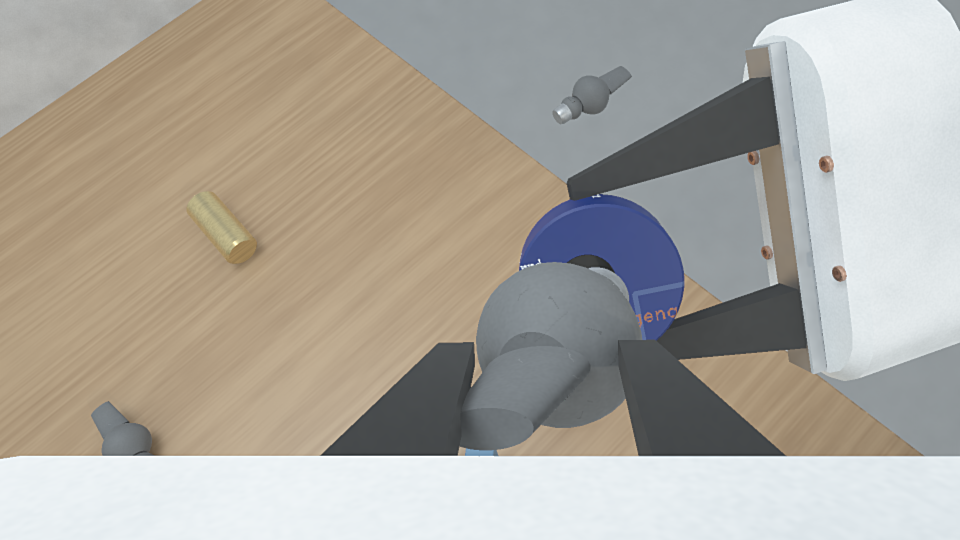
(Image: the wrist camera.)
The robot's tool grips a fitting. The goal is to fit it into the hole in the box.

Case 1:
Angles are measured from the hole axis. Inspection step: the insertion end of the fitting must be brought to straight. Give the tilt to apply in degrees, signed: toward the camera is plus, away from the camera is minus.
5°
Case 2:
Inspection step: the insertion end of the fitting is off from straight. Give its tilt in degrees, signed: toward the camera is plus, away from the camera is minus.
-5°
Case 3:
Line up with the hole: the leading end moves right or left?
Left
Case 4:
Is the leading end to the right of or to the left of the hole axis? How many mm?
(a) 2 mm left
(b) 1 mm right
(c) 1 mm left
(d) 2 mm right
d
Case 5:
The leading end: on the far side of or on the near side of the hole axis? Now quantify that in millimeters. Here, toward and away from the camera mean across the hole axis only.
10 mm to the near side
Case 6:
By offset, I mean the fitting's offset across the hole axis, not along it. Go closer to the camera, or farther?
Farther.
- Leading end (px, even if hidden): (599, 295)
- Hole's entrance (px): (587, 282)
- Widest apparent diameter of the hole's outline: 57 px
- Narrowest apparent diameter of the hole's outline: 54 px
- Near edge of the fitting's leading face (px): (594, 269)
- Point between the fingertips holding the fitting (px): (545, 351)
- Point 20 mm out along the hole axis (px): (591, 304)
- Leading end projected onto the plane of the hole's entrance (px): (588, 249)
